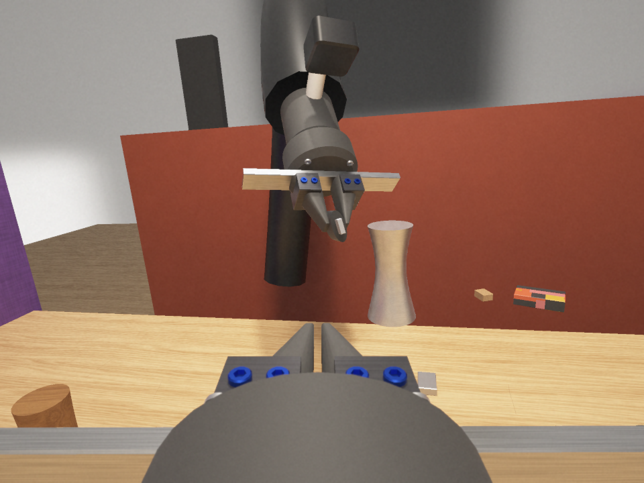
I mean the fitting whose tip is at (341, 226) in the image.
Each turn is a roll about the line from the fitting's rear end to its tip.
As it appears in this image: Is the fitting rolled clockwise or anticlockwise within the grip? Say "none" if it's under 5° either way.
anticlockwise
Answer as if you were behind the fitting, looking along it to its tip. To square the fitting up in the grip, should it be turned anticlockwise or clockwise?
anticlockwise
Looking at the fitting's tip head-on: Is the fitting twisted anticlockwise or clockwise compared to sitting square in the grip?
anticlockwise
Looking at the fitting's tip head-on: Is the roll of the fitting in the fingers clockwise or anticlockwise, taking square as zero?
anticlockwise
